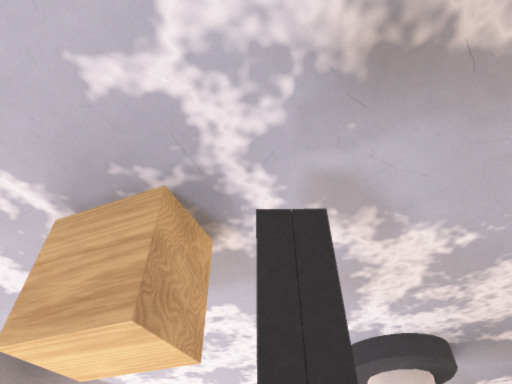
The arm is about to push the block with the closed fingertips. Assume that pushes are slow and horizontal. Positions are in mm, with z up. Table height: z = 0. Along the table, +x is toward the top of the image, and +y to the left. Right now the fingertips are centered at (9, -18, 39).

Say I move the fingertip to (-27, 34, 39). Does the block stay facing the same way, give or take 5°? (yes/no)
yes
